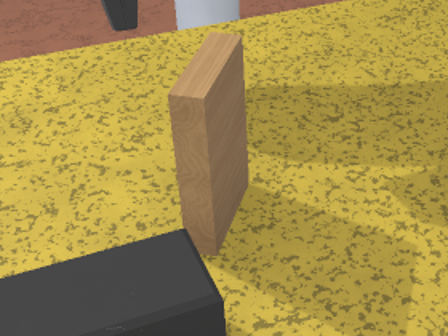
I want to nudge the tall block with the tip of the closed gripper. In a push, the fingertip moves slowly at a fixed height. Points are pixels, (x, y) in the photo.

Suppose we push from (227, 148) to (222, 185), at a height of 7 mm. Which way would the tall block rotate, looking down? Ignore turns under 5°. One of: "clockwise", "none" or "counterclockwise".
none

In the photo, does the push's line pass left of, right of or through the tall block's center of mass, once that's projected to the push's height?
Through it

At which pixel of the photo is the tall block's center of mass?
(213, 144)

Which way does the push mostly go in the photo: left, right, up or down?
down
